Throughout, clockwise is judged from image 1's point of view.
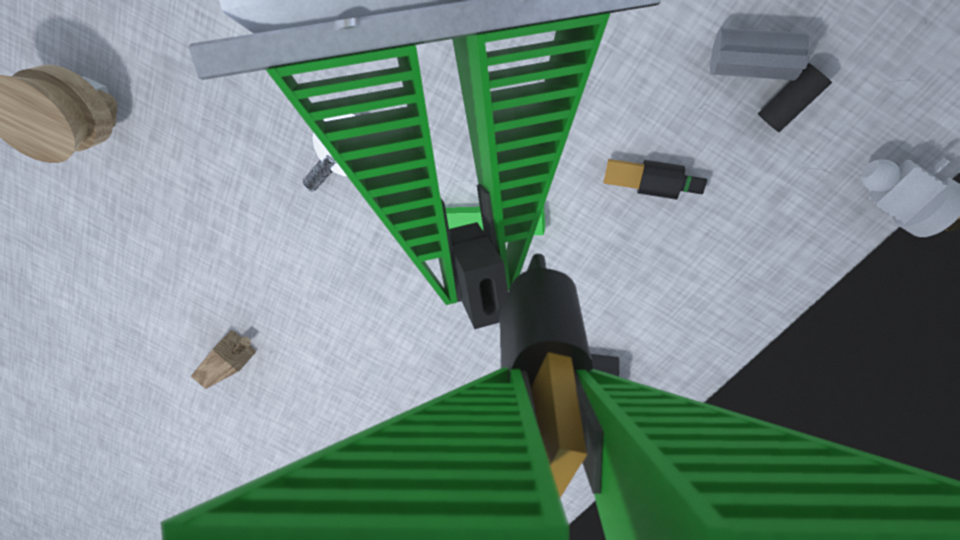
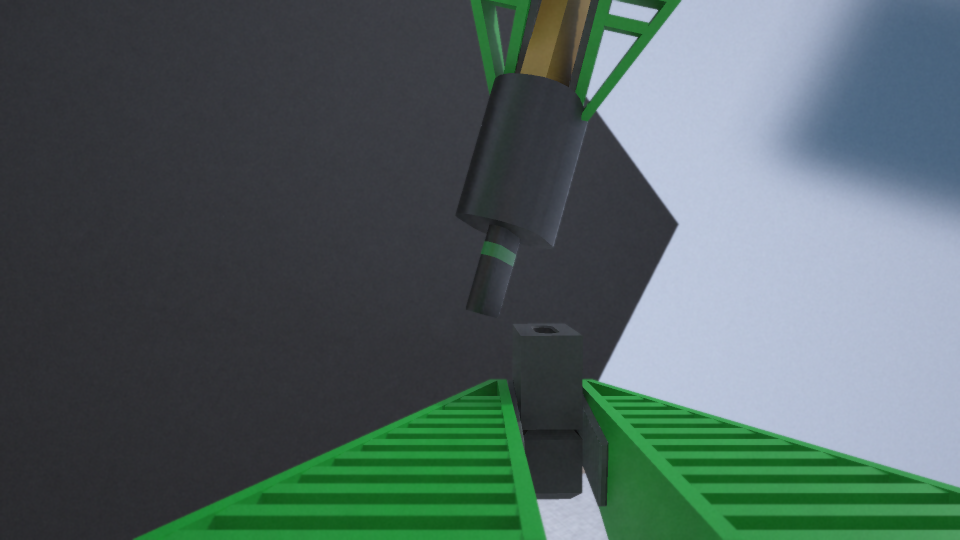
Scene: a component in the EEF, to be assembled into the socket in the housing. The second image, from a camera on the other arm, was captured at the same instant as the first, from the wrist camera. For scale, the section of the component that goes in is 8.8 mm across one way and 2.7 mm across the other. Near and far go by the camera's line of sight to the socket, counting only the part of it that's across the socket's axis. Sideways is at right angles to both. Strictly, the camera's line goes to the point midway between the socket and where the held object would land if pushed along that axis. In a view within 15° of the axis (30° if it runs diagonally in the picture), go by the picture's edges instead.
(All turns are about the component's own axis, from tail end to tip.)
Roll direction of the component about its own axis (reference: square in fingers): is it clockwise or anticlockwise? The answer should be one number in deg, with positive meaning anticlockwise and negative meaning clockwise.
-16
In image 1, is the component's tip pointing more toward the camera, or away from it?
Away
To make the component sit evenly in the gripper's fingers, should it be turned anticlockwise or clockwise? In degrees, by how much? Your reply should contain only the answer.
16 deg anticlockwise
